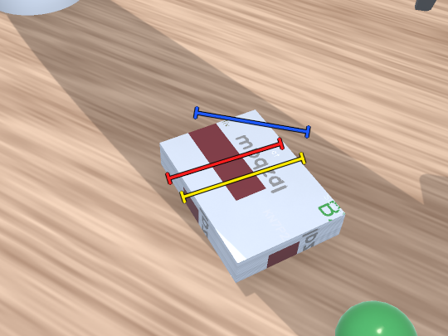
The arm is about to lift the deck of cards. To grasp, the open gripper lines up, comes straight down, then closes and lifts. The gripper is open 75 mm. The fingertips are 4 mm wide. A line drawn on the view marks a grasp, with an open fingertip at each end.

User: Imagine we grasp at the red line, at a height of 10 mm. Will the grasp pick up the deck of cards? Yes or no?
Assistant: Yes
